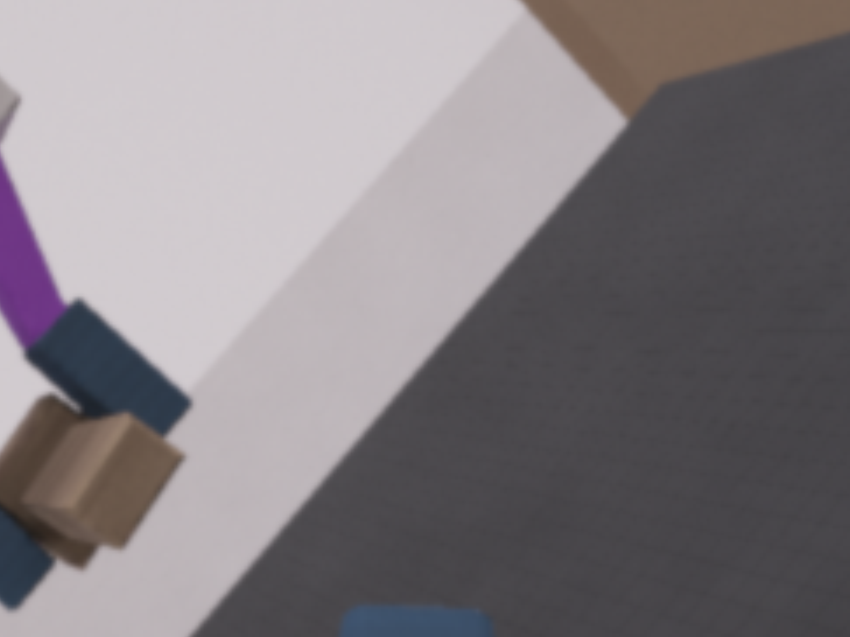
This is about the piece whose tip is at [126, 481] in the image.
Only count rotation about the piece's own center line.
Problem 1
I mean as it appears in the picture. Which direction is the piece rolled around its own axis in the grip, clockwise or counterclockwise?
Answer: Counterclockwise
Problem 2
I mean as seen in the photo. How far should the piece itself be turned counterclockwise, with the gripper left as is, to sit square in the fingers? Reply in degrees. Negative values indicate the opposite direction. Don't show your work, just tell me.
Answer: -6.5
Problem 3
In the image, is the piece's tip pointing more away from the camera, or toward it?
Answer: Toward
